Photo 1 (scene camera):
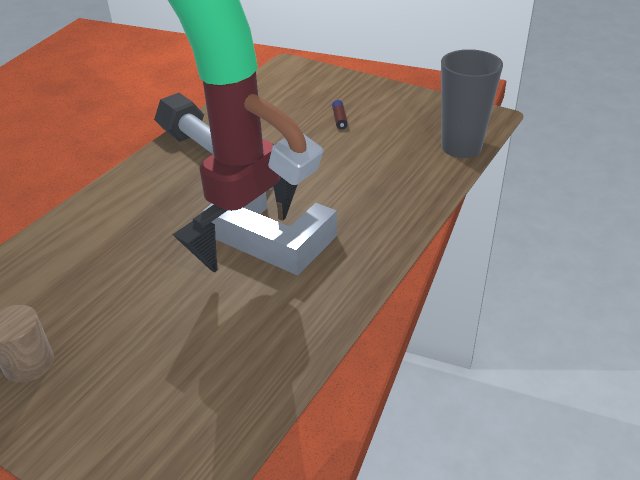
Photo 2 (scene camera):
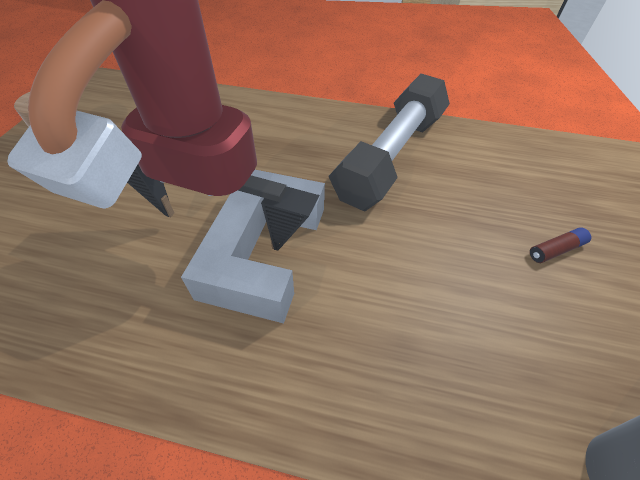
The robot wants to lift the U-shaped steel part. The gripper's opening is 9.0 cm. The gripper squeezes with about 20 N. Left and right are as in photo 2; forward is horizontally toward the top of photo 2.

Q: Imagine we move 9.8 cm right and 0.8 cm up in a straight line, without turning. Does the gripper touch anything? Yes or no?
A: Yes
